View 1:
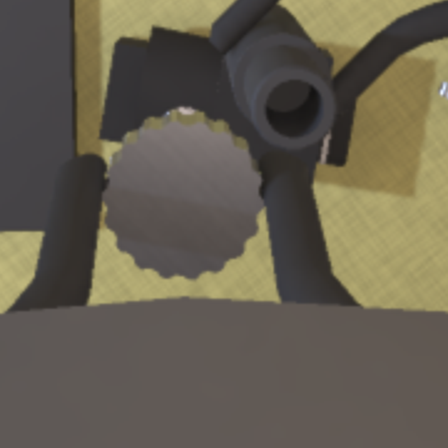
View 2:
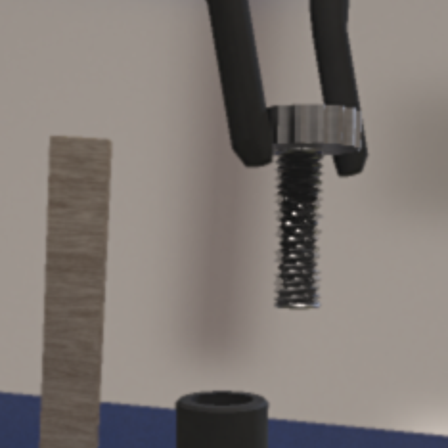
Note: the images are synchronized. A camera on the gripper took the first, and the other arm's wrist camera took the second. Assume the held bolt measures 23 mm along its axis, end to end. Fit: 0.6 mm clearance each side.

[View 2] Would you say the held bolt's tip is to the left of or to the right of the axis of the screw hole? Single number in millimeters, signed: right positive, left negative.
9
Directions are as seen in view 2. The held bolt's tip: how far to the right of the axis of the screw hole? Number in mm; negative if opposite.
9
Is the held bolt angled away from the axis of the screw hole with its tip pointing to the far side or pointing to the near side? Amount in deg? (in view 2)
0°
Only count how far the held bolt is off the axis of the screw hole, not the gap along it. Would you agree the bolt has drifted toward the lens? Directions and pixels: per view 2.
No
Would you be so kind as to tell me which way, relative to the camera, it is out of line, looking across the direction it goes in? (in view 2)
Away from the camera
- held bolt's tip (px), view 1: [182, 133]
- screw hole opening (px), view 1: [294, 108]
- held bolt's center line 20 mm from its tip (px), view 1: [183, 191]
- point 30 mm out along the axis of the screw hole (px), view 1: [332, 188]
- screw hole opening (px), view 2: [222, 398]
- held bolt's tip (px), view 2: [296, 307]
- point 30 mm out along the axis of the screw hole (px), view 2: [222, 120]
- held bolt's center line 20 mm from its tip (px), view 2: [299, 138]
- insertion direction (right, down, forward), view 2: [0.00, 0.98, 0.18]
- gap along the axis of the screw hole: 10 mm
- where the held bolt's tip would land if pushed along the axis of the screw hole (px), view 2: [295, 383]
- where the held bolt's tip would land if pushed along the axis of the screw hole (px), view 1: [182, 112]
